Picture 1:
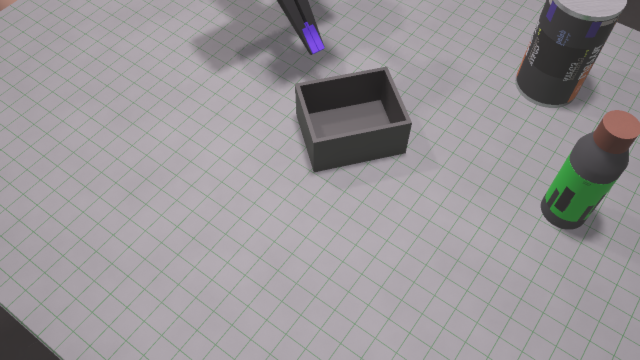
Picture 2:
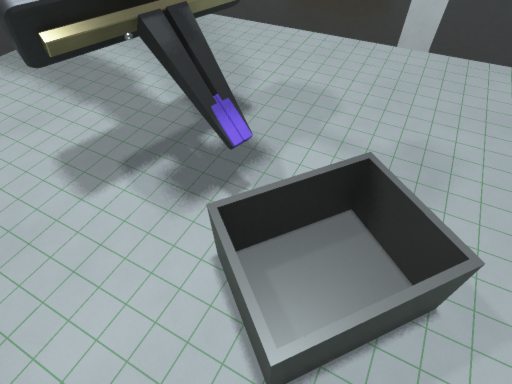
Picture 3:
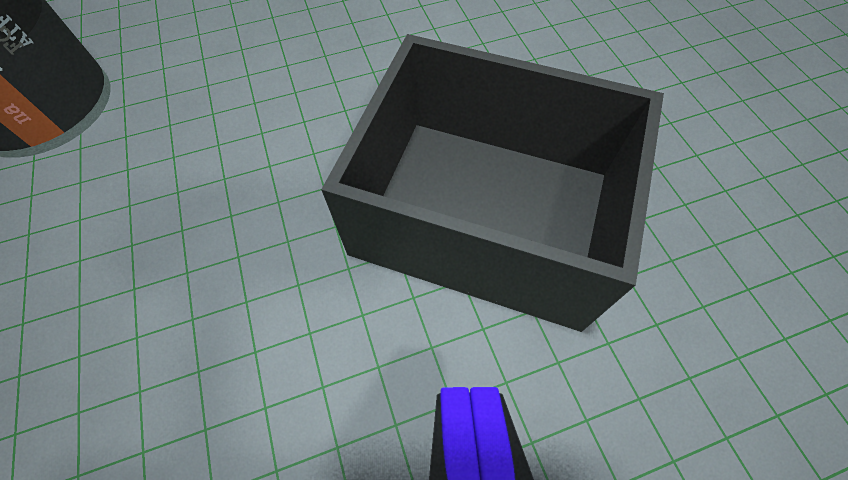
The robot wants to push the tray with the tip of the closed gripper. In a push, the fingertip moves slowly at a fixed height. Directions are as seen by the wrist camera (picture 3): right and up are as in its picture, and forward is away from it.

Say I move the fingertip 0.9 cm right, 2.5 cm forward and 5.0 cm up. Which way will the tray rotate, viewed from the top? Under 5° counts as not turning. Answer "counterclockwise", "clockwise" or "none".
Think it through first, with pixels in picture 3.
The push goes from (468, 398) to (490, 209).
In picture 3, it goes mostly up.
The center of mass is at (491, 188). Projected to the push's height, it's at (500, 149).
The push's line passes through the center of mass.
Pushing up, through the center of mass, slides it with almost no turn.
Answer: none

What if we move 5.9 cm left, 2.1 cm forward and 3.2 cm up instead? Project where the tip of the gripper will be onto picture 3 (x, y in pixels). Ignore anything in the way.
(267, 268)

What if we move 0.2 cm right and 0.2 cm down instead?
(478, 405)
